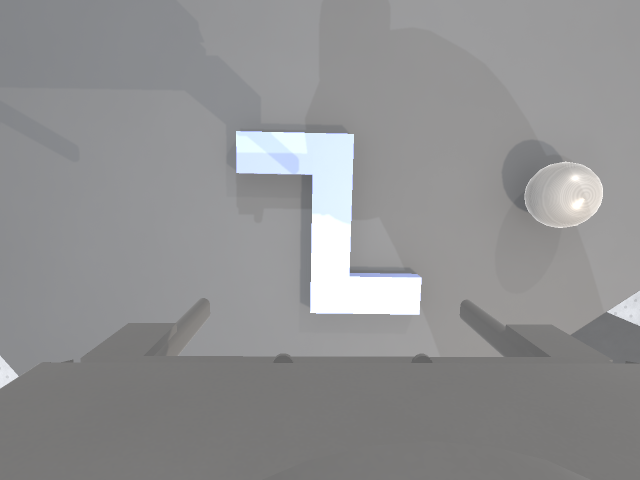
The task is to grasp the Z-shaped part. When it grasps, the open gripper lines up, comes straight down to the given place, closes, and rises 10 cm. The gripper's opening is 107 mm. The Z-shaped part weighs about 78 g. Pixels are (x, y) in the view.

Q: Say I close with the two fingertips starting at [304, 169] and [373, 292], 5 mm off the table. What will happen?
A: A finger hits the Z-shaped part on the way in.
